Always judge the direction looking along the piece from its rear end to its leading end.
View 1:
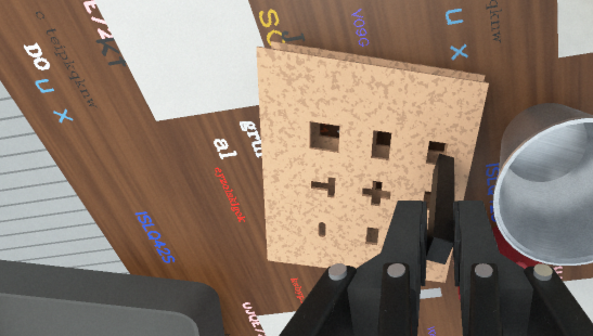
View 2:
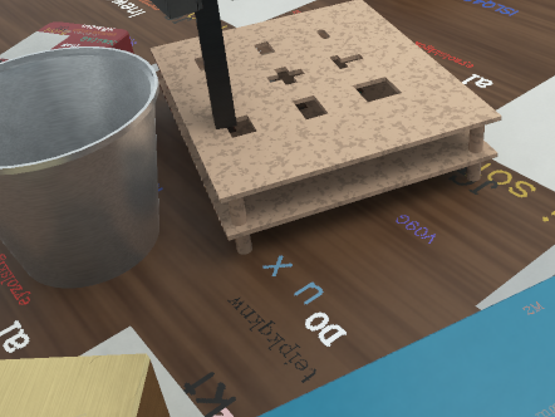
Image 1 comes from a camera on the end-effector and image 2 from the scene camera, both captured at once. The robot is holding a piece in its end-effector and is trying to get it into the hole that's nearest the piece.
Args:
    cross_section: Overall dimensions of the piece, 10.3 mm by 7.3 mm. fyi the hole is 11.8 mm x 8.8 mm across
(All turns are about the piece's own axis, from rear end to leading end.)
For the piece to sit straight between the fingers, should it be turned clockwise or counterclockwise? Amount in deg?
17° counterclockwise
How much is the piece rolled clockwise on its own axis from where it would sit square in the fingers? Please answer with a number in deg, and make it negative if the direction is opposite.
17
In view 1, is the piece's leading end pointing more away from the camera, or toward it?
Away
